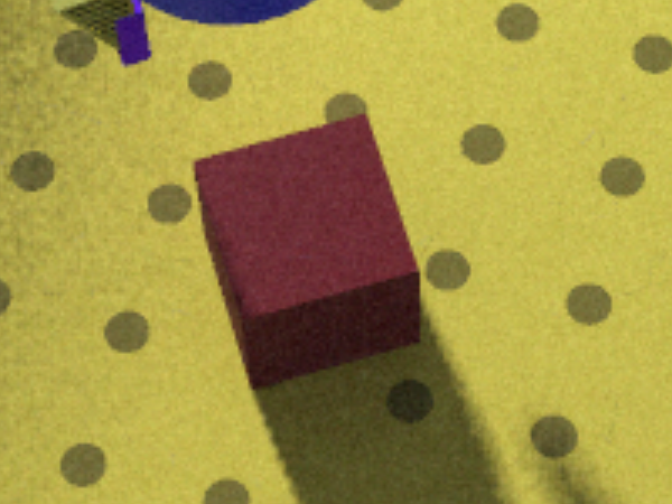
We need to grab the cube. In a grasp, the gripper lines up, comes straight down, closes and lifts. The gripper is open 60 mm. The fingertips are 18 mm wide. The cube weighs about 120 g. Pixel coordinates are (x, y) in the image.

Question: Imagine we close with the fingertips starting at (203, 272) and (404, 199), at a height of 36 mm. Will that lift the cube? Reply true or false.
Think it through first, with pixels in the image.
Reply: Way in: clear.
The fingers overlap it by 15 mm from their tips.
Width at the pads: 51 mm
Once gripped, the pads press on it about 5° from head-on.
Weight: about 120 g
Center of mass: (308, 253), 1 mm horizontally from the middle of where it's gripped
The pads can hold that.
Answer: true
